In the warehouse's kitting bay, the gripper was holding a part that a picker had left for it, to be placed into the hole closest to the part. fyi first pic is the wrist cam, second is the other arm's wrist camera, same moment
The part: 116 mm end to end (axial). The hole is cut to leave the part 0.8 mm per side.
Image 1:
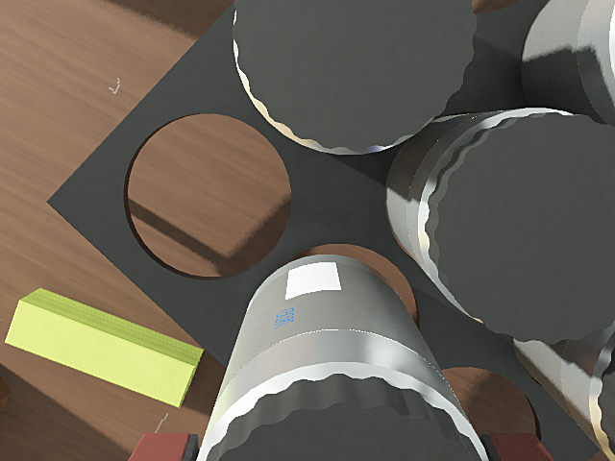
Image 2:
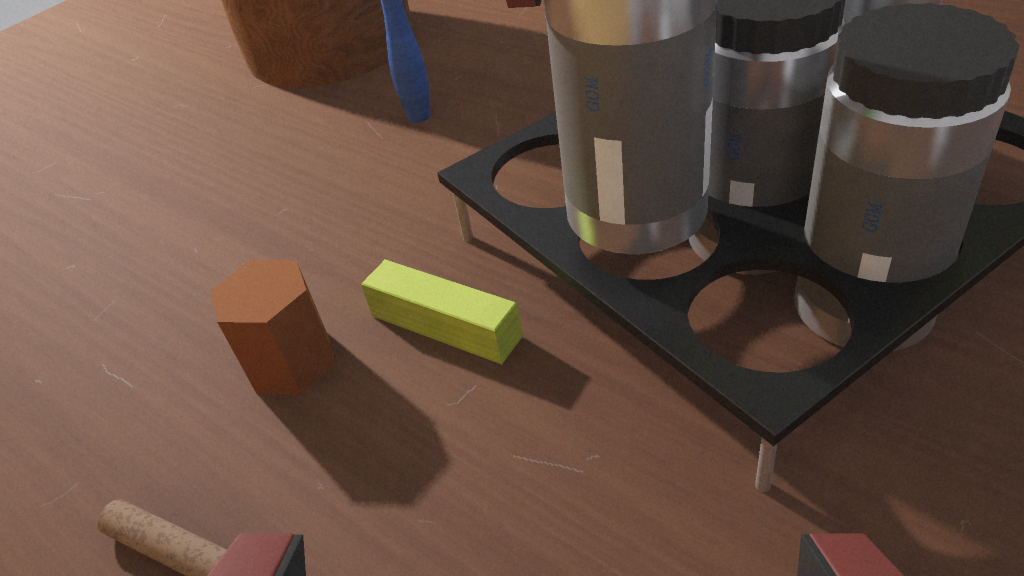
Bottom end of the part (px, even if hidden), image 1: [326, 334]
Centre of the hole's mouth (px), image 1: [337, 324]
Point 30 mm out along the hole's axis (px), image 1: [342, 353]
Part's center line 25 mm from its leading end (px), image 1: [328, 360]
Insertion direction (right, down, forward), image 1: [0.00, -0.15, 0.99]
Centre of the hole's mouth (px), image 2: [647, 231]
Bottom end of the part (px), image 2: [636, 211]
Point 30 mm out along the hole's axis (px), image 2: [646, 168]
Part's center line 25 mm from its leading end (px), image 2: [634, 157]
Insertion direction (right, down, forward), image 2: [0.13, 0.72, 0.69]
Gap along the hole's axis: 10 mm
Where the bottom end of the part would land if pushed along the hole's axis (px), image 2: [637, 232]
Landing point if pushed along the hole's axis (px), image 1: [325, 325]
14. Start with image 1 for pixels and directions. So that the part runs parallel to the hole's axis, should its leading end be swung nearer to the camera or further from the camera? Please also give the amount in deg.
0°
